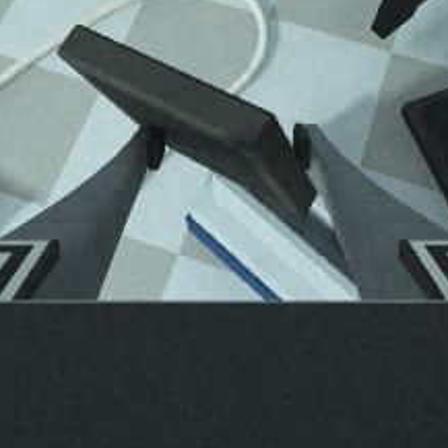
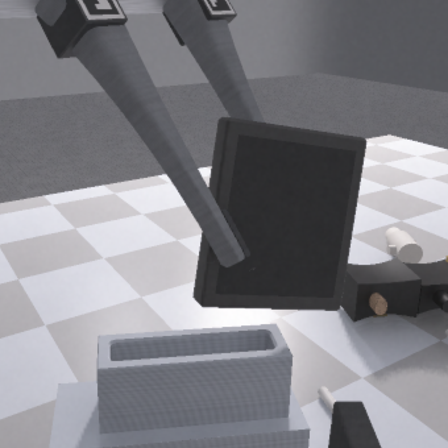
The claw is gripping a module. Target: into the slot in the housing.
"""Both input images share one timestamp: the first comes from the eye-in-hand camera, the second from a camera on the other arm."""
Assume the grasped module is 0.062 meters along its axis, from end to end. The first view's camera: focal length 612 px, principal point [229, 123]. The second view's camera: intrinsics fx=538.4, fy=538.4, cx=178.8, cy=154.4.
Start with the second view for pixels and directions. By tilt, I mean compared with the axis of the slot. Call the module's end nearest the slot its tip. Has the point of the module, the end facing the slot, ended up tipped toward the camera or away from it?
Toward the camera
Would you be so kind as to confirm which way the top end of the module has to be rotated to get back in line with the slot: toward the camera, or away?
Toward
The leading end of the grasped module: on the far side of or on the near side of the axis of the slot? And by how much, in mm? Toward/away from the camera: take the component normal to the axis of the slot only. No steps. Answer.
far side, 10.6 mm
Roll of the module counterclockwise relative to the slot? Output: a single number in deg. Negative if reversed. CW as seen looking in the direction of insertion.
+11
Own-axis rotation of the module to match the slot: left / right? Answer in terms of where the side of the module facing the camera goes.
left
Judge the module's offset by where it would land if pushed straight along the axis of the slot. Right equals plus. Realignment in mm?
-25.1 mm
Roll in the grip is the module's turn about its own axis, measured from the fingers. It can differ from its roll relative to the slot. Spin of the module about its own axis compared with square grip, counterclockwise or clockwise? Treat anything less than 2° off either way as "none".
clockwise
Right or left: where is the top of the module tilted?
right
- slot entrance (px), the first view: [308, 221]
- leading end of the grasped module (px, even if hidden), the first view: [233, 165]
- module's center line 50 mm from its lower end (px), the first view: [175, 102]
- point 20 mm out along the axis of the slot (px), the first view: [317, 203]
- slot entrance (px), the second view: [192, 344]
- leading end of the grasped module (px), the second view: [268, 305]
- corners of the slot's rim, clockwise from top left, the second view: [110, 341], [268, 330], [276, 347], [110, 360]
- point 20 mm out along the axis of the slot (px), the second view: [193, 291]
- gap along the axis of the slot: 9.9 mm
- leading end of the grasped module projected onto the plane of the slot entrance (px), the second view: [266, 330]
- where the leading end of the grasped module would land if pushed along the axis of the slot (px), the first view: [233, 176]
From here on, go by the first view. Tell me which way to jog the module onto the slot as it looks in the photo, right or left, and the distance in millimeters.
Right, 25.5 millimeters
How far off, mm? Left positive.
25.5 mm
